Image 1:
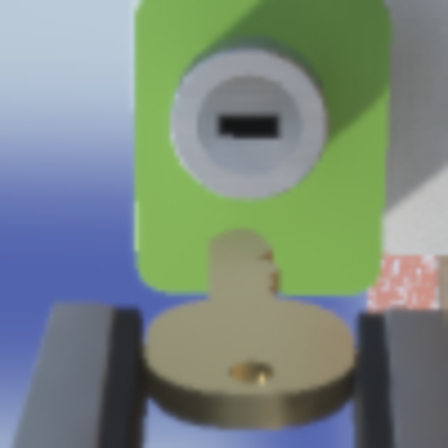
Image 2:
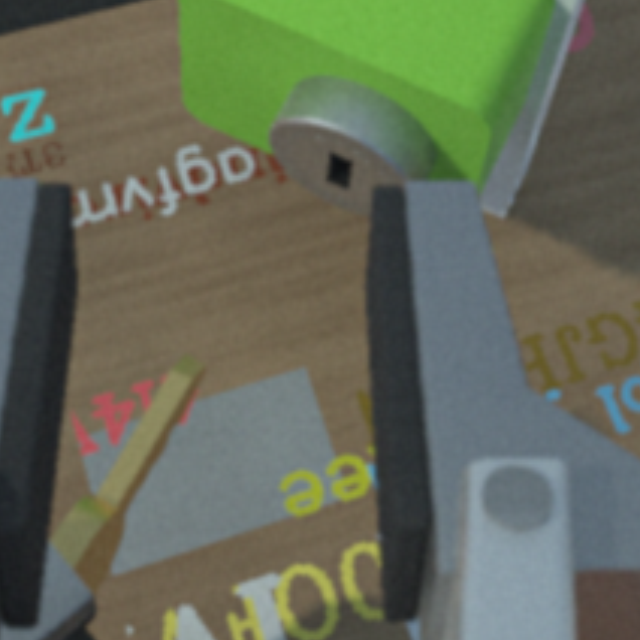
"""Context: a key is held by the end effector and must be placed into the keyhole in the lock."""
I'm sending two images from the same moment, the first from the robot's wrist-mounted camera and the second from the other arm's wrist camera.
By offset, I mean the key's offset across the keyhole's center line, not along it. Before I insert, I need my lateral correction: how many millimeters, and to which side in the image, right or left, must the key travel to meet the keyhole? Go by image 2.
4 mm, right

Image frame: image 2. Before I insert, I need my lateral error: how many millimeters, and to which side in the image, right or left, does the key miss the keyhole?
4 mm, left

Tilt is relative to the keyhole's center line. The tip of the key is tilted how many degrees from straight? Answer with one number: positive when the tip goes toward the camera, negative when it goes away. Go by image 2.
+3.0°

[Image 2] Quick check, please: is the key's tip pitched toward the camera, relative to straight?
Yes

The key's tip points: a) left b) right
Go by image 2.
b
